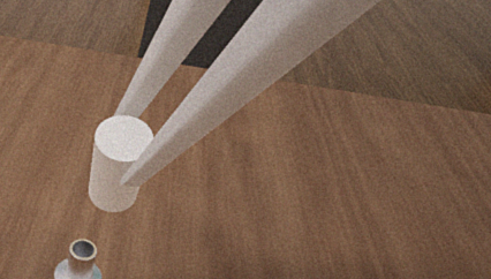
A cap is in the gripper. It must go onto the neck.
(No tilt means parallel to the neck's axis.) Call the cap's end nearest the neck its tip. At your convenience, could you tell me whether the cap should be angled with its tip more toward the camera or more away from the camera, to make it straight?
Toward

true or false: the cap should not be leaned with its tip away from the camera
true

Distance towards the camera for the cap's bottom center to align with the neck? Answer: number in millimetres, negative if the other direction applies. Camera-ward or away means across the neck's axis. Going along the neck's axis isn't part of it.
+4

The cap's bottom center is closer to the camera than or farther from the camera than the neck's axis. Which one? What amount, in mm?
4 mm farther

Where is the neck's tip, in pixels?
(83, 249)

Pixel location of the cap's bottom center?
(112, 191)

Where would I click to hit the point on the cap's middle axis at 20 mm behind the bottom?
(119, 158)

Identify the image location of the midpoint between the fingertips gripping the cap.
(120, 158)

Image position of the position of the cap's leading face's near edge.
(108, 212)

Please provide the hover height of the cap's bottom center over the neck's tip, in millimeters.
30

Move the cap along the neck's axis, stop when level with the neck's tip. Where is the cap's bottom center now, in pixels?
(100, 244)

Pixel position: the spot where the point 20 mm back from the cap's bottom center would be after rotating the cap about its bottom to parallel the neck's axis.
(123, 146)
